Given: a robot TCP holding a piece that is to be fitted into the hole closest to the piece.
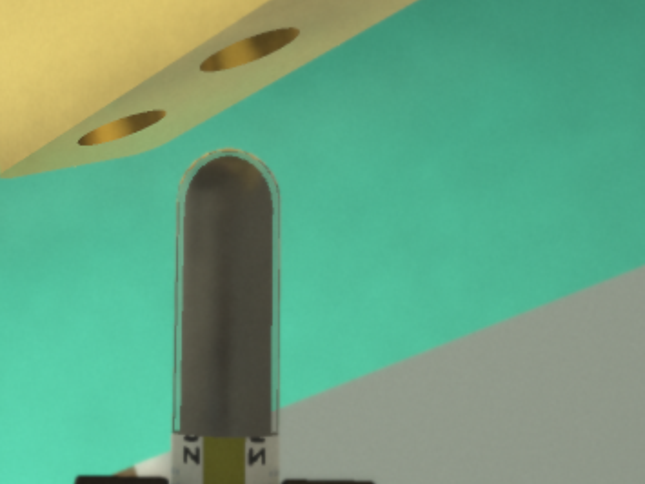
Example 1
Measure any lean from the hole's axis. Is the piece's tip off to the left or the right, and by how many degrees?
The right, 20°

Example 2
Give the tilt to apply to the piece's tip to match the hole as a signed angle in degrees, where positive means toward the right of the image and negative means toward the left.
-20°

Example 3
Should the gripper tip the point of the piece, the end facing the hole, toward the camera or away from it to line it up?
Toward the camera

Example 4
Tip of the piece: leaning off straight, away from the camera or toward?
Away

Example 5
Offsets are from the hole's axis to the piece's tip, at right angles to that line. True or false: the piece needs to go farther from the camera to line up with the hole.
True

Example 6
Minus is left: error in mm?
-6 mm

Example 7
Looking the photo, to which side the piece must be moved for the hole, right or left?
Right
